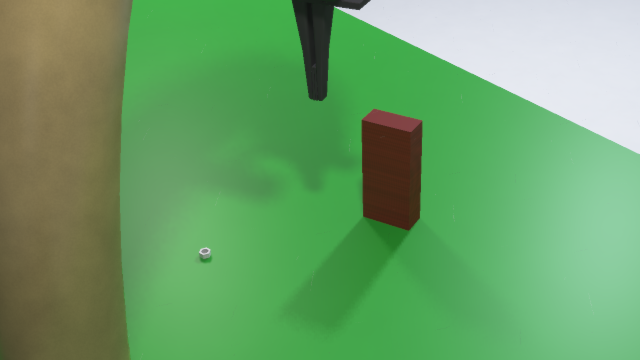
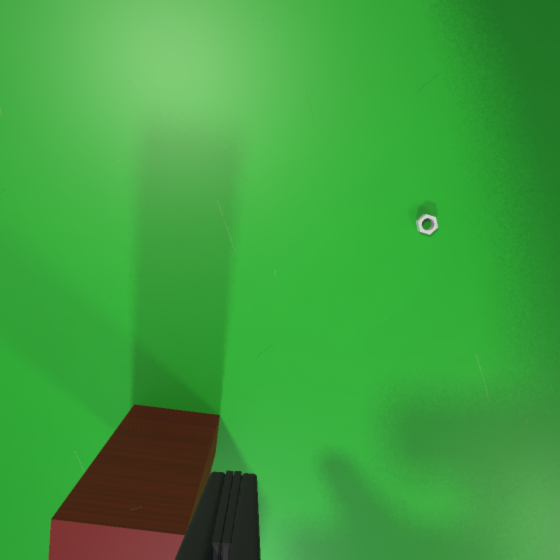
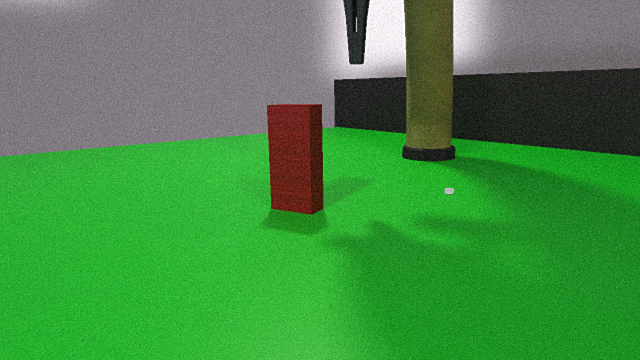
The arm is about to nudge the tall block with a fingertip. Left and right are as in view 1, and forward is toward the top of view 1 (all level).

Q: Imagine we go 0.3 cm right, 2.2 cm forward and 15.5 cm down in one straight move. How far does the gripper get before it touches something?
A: About 14.9 cm
